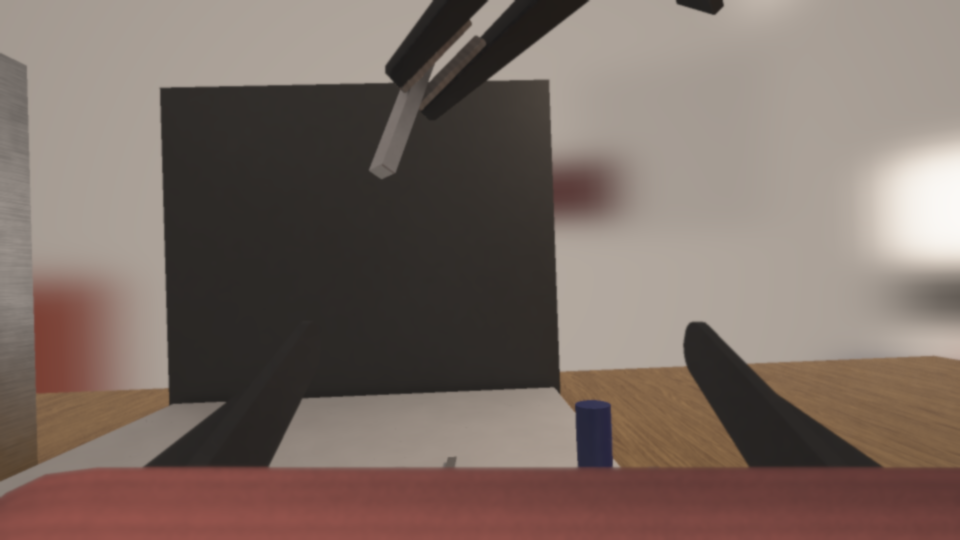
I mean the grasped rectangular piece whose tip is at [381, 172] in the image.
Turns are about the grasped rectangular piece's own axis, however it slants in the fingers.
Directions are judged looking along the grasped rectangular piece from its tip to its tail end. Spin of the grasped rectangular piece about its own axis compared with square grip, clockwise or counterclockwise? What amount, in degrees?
counterclockwise, 10°
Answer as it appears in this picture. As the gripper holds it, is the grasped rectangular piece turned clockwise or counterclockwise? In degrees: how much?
counterclockwise, 10°
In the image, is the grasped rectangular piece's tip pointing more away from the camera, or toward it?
toward
